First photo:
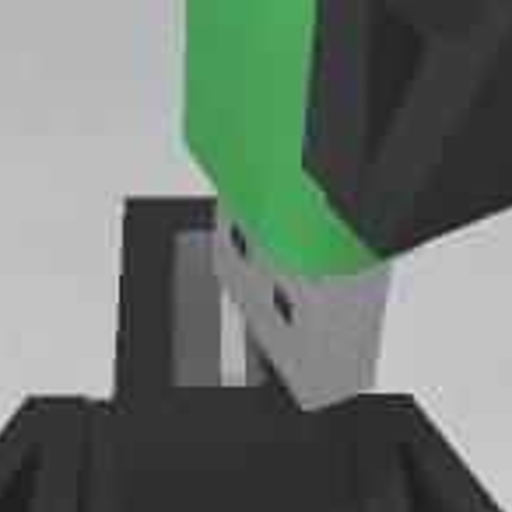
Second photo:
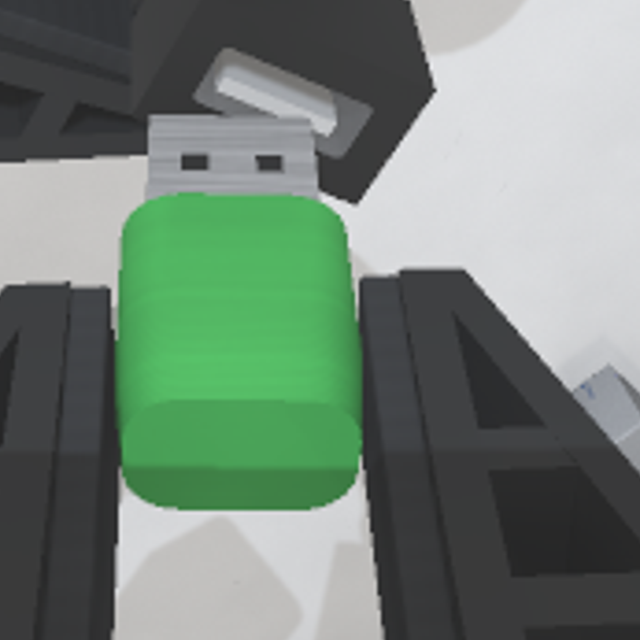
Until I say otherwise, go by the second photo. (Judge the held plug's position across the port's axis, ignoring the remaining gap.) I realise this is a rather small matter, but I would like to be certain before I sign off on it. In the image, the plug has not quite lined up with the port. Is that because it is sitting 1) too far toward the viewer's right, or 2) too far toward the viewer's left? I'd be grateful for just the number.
2
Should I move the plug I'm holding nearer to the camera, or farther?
I should move it nearer.
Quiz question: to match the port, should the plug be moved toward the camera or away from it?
Toward it
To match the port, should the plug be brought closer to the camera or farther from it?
Closer
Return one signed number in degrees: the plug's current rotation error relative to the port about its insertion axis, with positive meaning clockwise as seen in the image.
-25.4
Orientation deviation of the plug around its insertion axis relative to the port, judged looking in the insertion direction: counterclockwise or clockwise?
counterclockwise
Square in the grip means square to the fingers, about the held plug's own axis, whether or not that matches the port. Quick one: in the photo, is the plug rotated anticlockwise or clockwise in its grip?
It's rotated clockwise in its grip.
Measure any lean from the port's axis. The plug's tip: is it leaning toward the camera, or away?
toward
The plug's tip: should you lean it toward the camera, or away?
away
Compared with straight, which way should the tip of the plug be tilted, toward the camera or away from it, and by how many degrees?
Away from the camera, 1.6°
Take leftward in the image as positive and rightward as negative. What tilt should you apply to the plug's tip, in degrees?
1.8°
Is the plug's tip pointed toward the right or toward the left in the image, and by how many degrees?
Toward the right, 1.8°
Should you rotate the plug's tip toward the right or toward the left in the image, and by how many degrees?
Toward the left, 1.8°
